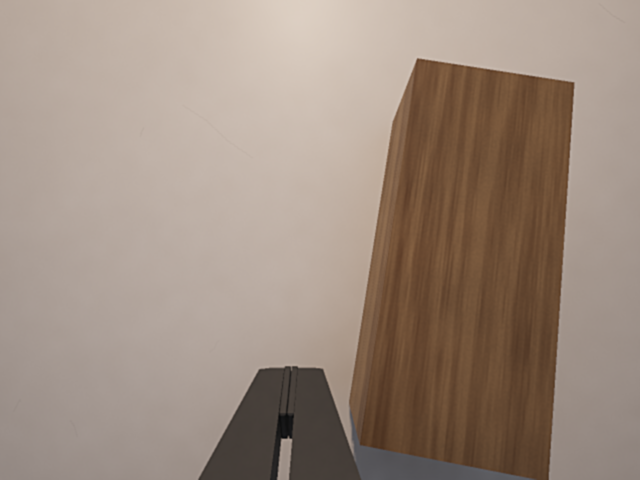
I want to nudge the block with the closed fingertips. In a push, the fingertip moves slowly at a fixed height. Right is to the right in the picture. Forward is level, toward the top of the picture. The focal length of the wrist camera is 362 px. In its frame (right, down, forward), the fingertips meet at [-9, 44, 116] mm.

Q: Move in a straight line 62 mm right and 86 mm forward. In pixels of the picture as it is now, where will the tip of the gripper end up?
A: [467, 127]

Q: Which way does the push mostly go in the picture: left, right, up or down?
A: up

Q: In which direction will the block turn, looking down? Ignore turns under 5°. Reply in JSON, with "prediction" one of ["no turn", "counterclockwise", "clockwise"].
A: {"prediction": "clockwise"}
